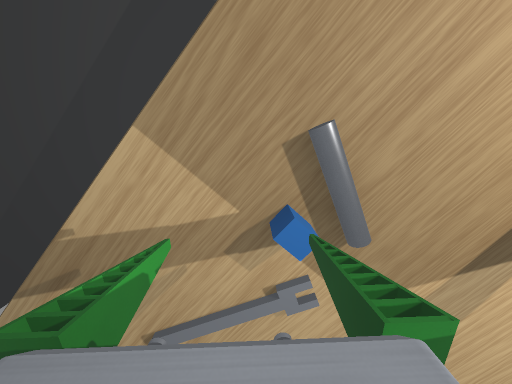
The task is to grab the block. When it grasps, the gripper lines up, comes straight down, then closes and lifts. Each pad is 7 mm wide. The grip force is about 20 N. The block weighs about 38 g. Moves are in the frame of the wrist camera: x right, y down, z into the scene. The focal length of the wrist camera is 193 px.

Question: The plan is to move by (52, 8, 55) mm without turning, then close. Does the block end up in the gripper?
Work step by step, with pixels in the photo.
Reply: Open fingertips: (248, 236) and (346, 233)
Their height above the table: 31 mm
Way in: clear.
The fingers overlap it by 8 mm from their tips.
Width at the pads: 46 mm
Once gripped, the pads press on it head-on.
Weight: about 38 g
Center of mass: (293, 231), 2 mm horizontally from the middle of where it's gripped
The pads can hold that.
Answer: Yes.
